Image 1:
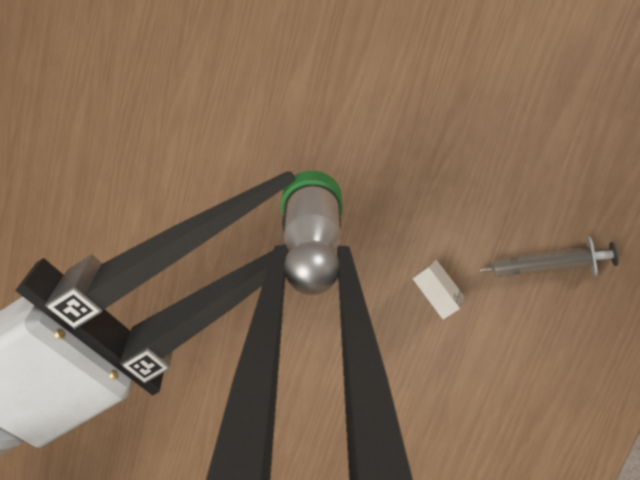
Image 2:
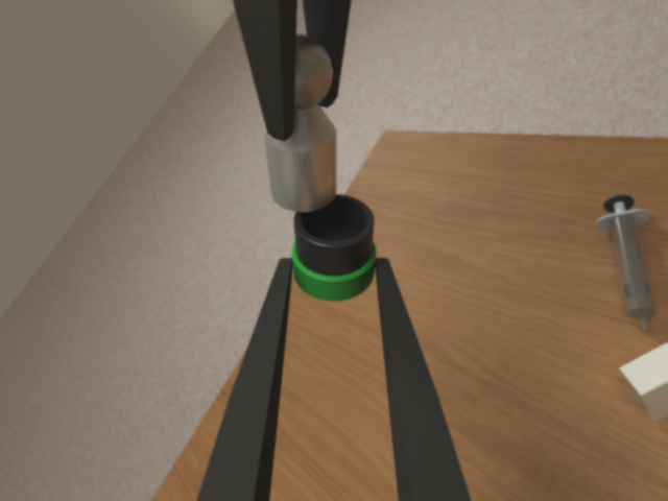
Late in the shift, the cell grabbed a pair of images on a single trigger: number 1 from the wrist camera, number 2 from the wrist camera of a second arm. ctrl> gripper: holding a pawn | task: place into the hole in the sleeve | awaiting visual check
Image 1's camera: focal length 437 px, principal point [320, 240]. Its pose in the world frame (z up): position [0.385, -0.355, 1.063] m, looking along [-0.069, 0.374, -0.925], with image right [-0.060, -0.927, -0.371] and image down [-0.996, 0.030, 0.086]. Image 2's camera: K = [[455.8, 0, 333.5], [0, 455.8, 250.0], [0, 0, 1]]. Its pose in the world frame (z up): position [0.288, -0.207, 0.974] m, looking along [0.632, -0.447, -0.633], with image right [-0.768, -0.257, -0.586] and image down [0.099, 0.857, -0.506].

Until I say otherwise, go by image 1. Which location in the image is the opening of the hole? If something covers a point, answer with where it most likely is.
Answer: [311, 225]
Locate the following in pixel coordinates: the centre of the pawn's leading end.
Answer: [312, 208]
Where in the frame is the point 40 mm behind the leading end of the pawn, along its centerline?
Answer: [311, 269]
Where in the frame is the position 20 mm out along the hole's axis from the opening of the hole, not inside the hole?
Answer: [311, 252]
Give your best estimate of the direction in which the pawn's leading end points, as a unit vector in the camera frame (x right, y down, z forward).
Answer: [-0.01, -0.57, 0.82]
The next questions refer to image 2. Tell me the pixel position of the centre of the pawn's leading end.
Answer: [303, 192]
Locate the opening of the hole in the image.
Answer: [333, 218]
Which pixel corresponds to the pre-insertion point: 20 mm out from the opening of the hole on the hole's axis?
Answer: [333, 164]
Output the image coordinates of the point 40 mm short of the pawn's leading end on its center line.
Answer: [296, 68]
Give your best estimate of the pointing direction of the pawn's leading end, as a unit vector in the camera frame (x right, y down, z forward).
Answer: [0.00, 0.71, 0.70]
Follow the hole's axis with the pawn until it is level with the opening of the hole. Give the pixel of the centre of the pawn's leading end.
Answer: [304, 205]
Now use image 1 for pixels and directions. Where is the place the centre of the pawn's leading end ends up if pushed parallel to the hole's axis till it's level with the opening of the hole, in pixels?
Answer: [312, 201]
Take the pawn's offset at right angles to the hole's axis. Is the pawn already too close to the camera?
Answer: Yes
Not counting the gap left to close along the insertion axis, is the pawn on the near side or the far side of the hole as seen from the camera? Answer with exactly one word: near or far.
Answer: near
